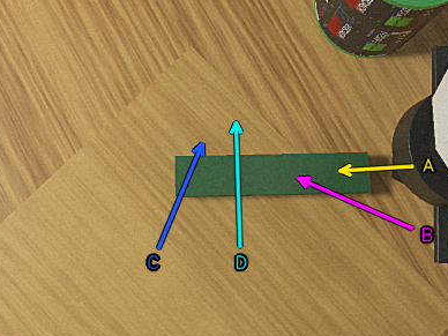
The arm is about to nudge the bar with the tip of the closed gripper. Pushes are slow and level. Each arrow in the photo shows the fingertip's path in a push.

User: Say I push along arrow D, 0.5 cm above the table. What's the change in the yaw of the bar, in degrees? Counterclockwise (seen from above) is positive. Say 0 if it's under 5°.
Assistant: -45
